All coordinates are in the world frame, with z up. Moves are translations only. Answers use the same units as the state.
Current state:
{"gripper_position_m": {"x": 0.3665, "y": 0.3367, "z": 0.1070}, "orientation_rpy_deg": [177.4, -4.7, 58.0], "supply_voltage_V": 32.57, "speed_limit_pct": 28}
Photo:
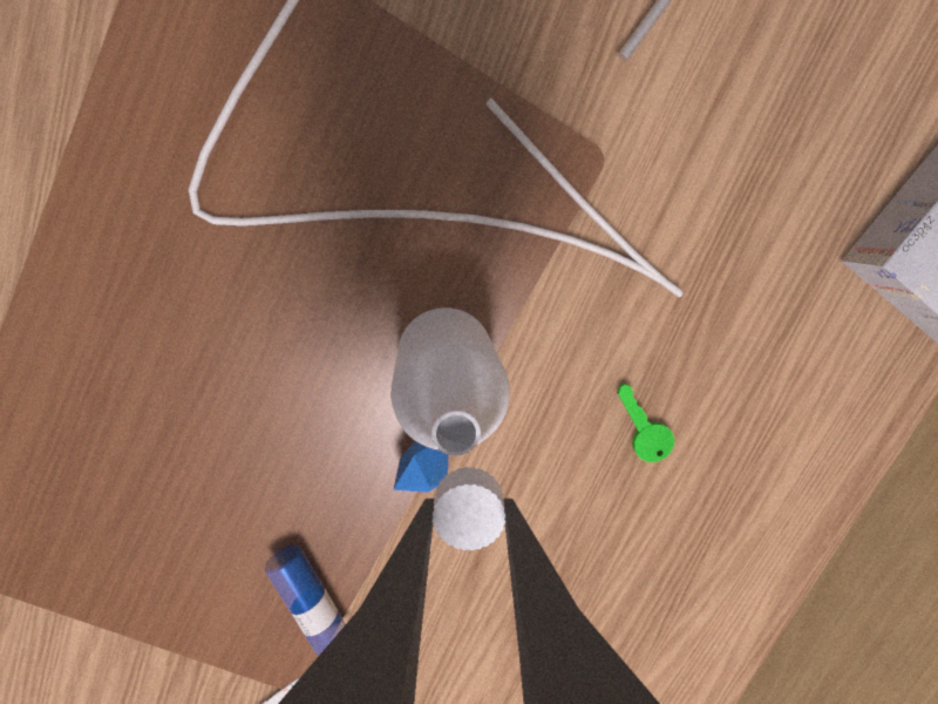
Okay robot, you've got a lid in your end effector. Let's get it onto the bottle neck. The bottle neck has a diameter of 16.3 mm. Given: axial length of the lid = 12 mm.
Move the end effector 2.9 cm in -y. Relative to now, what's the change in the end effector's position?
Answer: {"x": 0.0000, "y": -0.0290, "z": 0.0000}
